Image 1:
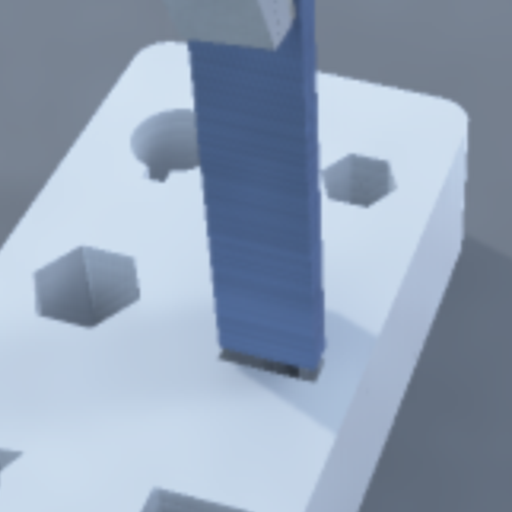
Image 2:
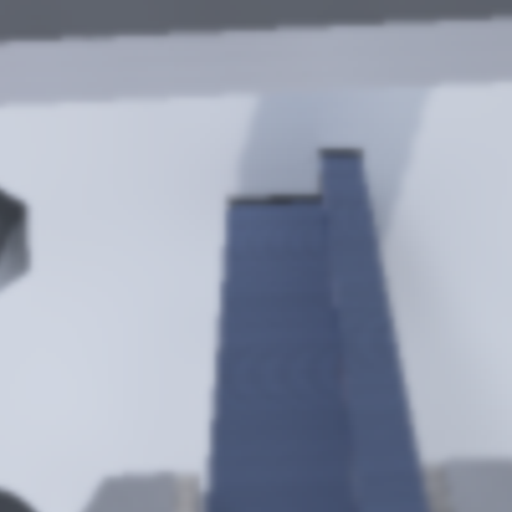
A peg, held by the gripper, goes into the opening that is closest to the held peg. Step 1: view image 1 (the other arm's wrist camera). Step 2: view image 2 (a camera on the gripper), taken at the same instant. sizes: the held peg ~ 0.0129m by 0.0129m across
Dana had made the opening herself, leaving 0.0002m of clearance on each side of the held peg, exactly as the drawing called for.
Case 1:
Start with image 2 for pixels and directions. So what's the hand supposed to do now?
It's lined up and straight, so guide it straight in.

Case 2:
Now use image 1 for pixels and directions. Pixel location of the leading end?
(284, 322)

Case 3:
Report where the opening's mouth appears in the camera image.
(284, 333)

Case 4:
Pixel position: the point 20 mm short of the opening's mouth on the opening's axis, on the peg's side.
(278, 223)

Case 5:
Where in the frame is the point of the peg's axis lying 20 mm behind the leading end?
(278, 210)

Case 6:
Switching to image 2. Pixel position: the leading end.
(297, 232)

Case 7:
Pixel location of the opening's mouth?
(297, 225)

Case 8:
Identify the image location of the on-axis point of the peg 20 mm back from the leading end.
(302, 323)

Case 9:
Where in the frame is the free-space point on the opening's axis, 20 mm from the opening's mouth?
(302, 313)

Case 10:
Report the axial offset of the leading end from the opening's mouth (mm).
2.1

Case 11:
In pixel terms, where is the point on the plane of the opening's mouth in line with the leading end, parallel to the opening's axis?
(296, 224)

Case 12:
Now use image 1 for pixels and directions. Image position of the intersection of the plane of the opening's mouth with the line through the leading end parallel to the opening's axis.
(285, 333)
